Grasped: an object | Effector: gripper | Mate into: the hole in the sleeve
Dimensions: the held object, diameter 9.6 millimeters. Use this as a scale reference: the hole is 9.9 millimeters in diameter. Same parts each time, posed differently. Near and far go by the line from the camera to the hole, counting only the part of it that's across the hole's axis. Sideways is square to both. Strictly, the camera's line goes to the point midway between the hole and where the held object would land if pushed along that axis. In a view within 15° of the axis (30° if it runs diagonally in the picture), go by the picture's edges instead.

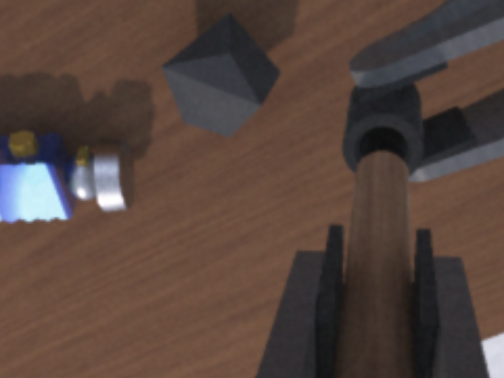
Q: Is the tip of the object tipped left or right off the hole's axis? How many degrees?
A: 0°

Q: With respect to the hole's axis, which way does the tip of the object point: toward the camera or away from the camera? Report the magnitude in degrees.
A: 0°
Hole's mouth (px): (383, 150)
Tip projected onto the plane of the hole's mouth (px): (383, 137)
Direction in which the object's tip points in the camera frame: [0.03, -0.53, 0.85]
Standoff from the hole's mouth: 15.0 mm

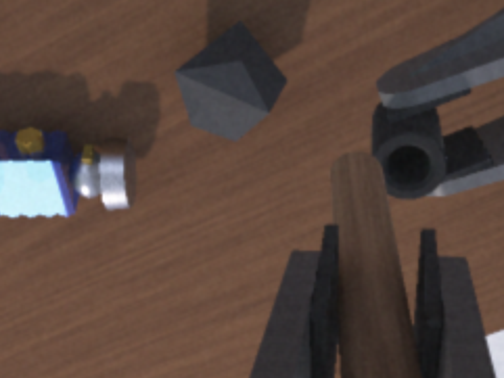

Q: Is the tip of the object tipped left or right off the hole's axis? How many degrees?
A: 5° left

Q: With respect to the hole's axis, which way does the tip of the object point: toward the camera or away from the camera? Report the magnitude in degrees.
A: 0°
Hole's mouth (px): (408, 167)
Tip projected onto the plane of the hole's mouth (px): (359, 122)
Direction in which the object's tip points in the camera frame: [-0.08, -0.53, 0.84]
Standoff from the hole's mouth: 22.2 mm

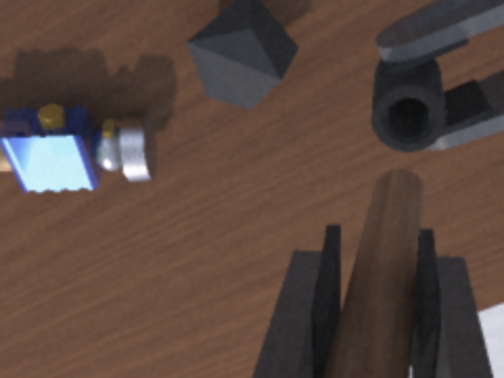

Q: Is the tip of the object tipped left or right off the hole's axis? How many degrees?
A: 4° right

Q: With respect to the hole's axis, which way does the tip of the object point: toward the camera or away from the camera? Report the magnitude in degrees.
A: 9° away
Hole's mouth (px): (408, 120)
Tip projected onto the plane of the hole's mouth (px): (400, 119)
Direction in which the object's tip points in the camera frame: [0.11, -0.43, 0.90]
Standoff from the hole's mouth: 30.2 mm

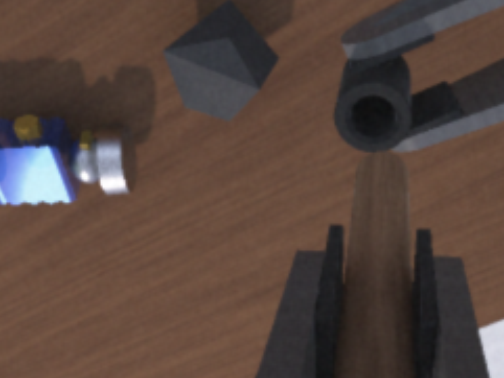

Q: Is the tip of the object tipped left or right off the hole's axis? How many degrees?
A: 0°

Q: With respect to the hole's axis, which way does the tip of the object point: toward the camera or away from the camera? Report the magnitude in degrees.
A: 0°
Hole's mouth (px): (372, 118)
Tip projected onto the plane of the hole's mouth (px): (384, 117)
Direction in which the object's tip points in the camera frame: [0.03, -0.53, 0.85]
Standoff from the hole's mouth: 24.6 mm

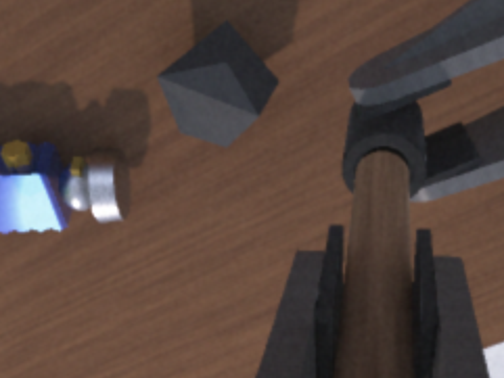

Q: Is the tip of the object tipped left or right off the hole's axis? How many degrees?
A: 0°

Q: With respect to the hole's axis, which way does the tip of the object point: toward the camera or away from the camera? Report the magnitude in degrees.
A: 0°
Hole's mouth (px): (384, 171)
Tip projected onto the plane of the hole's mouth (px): (383, 153)
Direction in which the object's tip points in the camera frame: [0.03, -0.53, 0.85]
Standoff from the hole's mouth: 7.9 mm

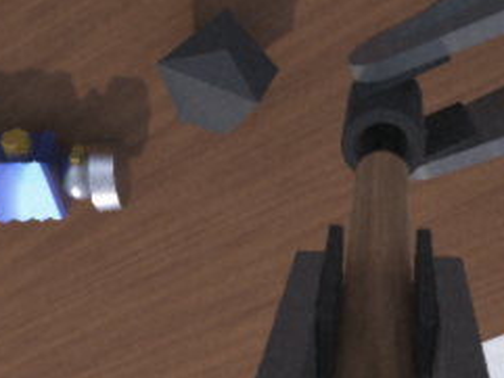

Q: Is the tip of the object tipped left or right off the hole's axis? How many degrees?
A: 0°

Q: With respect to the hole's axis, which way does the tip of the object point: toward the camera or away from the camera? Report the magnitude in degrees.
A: 0°
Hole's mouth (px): (383, 147)
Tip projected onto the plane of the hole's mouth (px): (383, 147)
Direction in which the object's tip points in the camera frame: [0.03, -0.53, 0.85]
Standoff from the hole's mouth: 10.6 mm

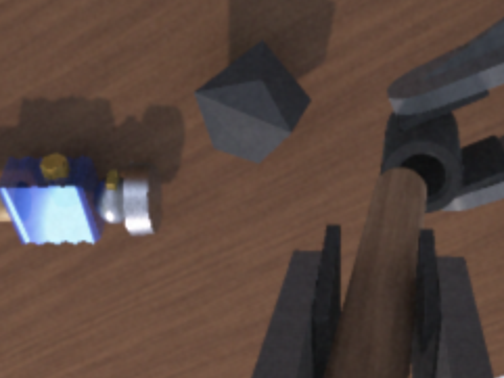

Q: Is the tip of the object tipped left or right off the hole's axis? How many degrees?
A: 3° right

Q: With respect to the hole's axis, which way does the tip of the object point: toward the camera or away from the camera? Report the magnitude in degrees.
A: 3° away
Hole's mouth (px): (421, 178)
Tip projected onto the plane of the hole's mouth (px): (402, 165)
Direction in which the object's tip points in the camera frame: [0.11, -0.44, 0.89]
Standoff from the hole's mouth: 10.7 mm

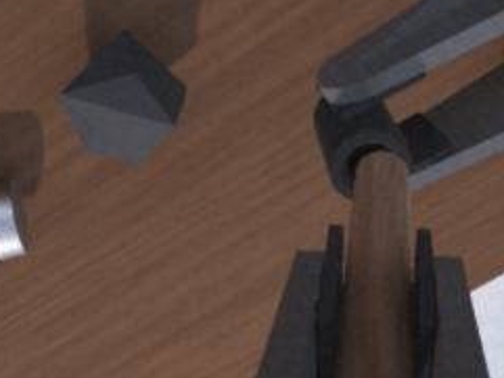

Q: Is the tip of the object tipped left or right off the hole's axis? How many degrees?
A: 12° right

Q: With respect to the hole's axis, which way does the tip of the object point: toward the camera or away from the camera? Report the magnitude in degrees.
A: 5° away
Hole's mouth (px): (371, 167)
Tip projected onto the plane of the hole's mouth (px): (372, 151)
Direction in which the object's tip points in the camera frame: [0.03, -0.53, 0.85]
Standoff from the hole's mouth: 8.6 mm
